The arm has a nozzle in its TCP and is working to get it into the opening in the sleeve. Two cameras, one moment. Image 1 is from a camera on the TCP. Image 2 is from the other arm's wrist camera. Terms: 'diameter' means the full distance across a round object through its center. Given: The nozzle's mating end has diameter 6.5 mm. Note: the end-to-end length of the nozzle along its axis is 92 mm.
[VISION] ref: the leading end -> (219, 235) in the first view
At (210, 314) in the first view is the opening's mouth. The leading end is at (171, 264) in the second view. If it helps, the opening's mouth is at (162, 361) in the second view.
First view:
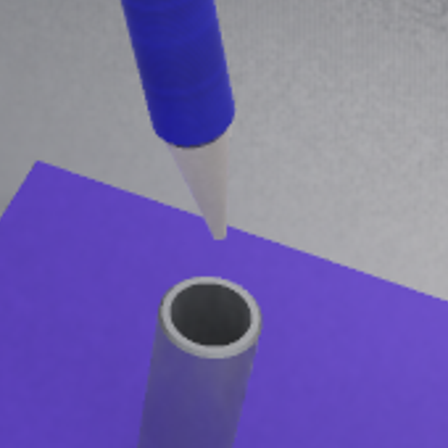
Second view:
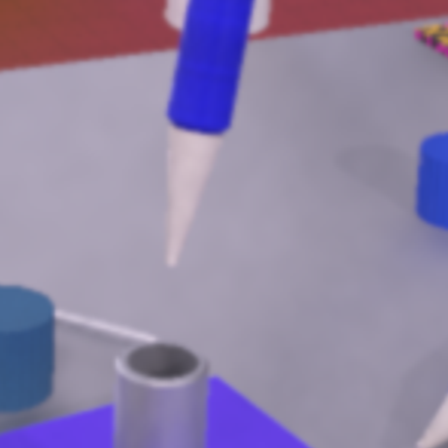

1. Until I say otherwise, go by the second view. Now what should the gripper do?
Swing the nozzle's top 8° left and 13° towards the camera, pivoting on its leading end. Then guide it straight in.
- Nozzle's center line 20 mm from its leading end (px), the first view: (188, 91)
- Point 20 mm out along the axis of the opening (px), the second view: (168, 205)
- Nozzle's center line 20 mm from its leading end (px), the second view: (203, 96)
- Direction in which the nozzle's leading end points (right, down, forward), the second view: [-0.18, 0.98, 0.12]
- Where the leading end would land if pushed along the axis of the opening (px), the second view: (167, 360)
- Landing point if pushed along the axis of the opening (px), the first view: (205, 312)
